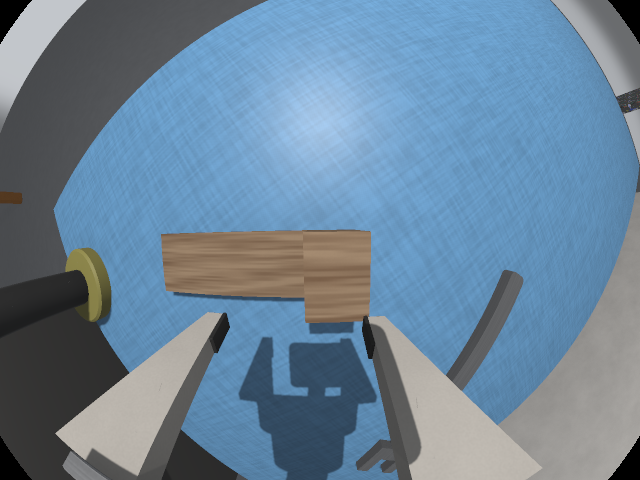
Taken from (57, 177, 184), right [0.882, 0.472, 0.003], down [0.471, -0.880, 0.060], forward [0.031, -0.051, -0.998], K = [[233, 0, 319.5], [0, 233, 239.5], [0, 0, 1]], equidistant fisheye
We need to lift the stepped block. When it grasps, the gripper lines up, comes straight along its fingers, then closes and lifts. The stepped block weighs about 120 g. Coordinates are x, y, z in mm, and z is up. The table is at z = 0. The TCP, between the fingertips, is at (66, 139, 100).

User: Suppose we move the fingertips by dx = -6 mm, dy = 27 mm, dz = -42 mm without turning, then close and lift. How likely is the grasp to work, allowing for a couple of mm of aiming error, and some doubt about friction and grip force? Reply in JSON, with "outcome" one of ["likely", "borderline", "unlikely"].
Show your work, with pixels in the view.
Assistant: Open fingertips: (265, 247) and (363, 247)
Their height above the table: 58 mm
Way in: a finger hits the stepped block at (366, 256).
Answer: {"outcome": "unlikely"}
